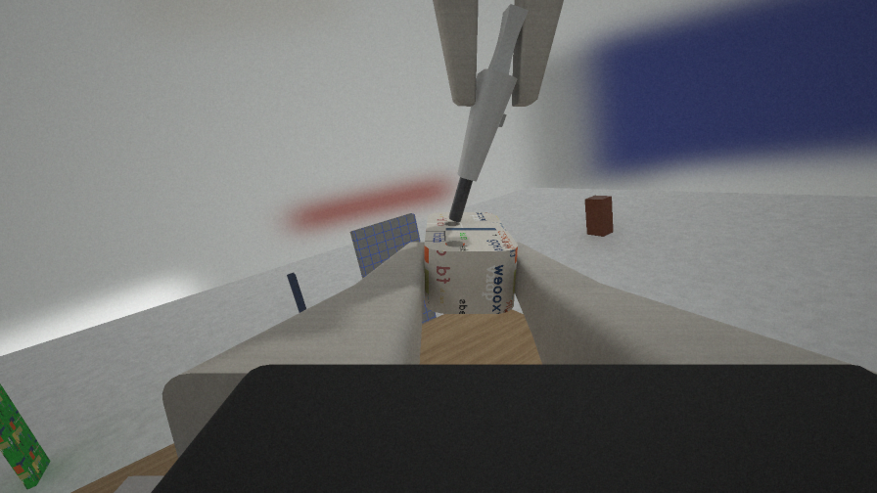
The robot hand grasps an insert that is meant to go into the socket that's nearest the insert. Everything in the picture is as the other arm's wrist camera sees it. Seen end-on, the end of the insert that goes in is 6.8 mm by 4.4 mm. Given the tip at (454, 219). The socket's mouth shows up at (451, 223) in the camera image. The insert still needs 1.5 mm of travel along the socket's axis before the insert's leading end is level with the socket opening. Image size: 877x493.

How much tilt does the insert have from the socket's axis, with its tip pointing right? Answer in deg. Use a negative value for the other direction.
-15.2
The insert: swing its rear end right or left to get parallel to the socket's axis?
left
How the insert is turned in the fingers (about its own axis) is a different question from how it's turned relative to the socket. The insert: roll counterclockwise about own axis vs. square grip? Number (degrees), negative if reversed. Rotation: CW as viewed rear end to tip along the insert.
-0.3
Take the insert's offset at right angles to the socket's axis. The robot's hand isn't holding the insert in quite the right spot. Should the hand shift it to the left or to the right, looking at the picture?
It should shift it to the left.
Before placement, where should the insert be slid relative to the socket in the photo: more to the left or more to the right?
It should be slid more to the left.
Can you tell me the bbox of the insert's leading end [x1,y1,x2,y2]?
[448, 216, 460, 222]
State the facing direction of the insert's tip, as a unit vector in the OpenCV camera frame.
[-0.26, 0.92, 0.30]
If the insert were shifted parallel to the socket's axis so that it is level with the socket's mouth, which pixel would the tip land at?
(454, 223)
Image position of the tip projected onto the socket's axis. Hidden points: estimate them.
(451, 219)
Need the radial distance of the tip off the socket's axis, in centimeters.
0.10 cm
